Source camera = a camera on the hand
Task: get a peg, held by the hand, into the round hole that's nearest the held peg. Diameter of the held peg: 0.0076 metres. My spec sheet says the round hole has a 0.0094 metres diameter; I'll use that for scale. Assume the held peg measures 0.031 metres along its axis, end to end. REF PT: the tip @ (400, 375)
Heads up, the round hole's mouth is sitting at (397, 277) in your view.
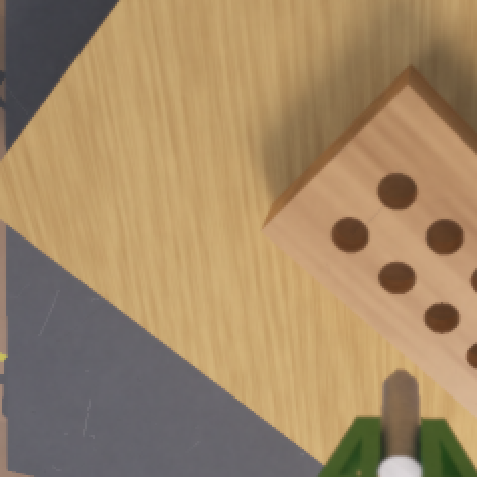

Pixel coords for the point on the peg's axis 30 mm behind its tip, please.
(400, 470)

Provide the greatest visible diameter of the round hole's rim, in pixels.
38 px

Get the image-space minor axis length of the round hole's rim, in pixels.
33 px

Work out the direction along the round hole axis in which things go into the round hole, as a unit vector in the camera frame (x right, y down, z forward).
[0.07, -0.57, 0.82]

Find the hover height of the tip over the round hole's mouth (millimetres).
38 mm

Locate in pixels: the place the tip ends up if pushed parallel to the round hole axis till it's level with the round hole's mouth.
(408, 285)

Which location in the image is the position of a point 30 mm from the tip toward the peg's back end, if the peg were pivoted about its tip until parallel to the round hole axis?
(392, 470)

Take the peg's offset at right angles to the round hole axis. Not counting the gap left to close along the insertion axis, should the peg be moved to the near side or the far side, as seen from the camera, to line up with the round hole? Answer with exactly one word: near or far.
near

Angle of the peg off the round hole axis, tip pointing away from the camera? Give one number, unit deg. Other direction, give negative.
0
